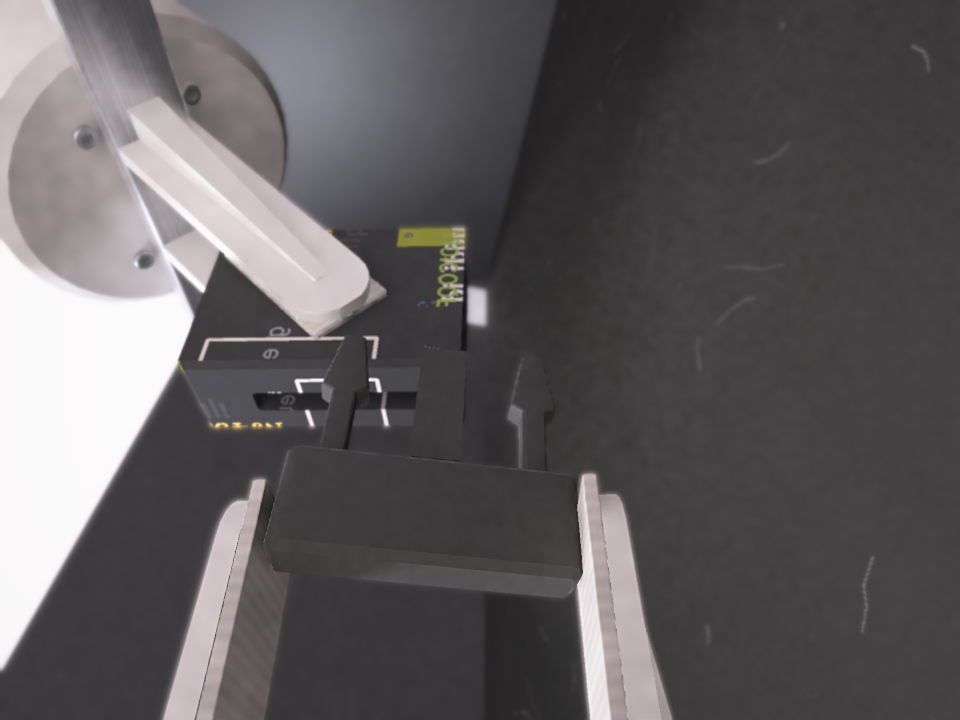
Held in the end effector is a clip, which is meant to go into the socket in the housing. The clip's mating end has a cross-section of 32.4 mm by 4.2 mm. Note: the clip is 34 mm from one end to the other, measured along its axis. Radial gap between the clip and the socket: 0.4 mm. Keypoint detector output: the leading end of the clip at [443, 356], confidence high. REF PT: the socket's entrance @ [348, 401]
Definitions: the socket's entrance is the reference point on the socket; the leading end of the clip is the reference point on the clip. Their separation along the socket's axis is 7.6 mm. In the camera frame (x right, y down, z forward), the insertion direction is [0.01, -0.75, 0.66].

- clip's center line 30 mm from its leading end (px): [426, 541]
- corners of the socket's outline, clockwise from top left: [251, 393], [441, 391], [443, 409], [258, 410]
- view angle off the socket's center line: 53°
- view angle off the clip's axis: 47°
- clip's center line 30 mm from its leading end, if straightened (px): [433, 544]
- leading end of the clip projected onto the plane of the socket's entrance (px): [446, 319]
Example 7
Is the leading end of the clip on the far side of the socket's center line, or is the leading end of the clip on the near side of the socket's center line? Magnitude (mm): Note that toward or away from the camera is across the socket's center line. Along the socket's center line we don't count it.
near side, 23.3 mm
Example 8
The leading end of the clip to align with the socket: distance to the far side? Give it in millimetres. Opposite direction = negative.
23.3
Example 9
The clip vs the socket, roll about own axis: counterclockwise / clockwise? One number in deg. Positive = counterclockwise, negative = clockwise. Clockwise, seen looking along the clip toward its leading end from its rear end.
-10
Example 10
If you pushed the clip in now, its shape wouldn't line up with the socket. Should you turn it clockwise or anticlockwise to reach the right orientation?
Turn it anticlockwise.
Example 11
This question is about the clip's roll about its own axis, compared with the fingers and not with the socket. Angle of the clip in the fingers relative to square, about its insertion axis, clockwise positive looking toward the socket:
+10°
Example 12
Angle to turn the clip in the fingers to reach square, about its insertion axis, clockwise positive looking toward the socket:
-10°
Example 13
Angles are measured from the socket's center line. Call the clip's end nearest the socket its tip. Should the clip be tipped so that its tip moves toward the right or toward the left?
Its tip should move toward the left.
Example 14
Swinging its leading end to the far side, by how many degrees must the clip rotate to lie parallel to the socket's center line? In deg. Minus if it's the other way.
-1
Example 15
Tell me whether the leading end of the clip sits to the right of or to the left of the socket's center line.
right
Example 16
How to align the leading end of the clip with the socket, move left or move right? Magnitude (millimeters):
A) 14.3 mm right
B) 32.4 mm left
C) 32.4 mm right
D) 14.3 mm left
D
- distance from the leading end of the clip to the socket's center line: 27.4 mm
